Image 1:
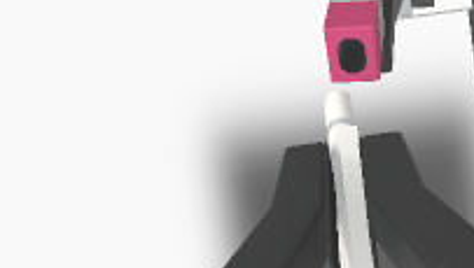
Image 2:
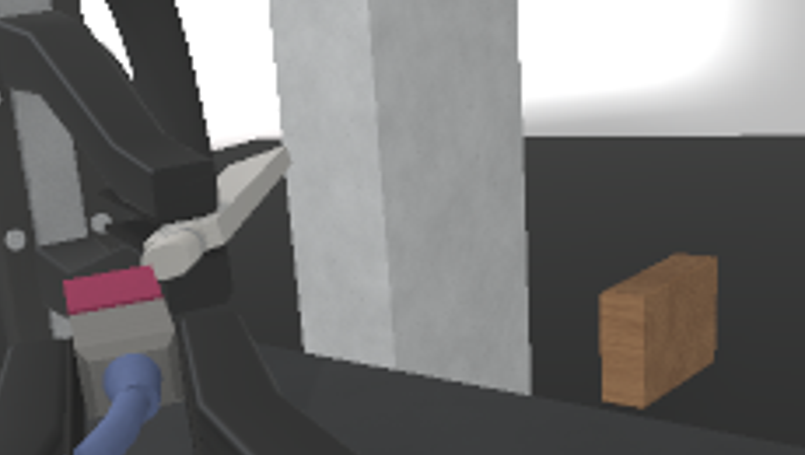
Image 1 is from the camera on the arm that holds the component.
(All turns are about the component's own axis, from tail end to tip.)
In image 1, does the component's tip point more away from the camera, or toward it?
away
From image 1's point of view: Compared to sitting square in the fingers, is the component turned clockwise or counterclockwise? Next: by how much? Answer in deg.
14° clockwise
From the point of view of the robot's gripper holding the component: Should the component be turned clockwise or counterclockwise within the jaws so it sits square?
counterclockwise
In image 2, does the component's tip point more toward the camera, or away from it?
toward
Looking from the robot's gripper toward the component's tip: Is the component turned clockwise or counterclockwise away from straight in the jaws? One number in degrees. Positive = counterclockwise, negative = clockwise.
-14
